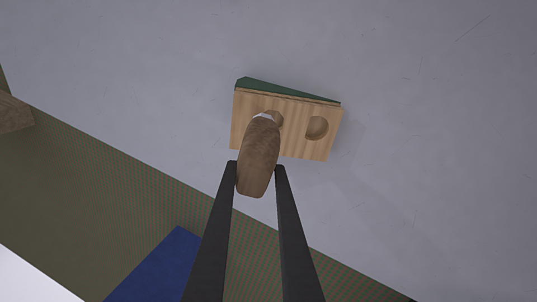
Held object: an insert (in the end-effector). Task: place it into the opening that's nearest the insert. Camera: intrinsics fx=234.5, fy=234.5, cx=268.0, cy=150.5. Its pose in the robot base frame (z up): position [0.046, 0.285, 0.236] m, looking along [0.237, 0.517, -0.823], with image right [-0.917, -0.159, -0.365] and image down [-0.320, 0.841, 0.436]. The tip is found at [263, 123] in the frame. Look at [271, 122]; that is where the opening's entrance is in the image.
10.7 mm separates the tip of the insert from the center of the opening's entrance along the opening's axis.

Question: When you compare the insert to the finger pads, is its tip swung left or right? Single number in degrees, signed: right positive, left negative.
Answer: 6
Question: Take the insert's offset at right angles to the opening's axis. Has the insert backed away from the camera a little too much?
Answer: No
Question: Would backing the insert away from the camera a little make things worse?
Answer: No
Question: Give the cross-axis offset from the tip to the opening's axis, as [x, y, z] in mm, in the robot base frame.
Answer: [-7.2, 2.2, -2.9]
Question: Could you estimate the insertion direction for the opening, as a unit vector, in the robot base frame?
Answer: [0.37, 0.00, -0.93]
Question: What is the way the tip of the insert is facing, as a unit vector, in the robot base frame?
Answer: [0.32, -0.02, -0.95]
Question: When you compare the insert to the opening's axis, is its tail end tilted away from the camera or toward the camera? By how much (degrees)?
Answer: away, 1°
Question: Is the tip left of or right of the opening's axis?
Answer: left
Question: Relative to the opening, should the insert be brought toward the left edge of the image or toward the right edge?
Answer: It should be brought toward the right edge.
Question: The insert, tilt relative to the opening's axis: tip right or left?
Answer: right
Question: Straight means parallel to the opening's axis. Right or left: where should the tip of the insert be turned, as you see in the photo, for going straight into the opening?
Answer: left
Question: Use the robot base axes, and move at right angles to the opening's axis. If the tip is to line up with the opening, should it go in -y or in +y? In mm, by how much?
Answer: +y, 2.2 mm
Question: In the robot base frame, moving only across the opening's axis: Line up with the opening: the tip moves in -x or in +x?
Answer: -x
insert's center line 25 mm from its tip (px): [260, 137]
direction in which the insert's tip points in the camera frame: [0.06, -0.53, 0.84]
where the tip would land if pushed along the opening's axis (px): [263, 118]
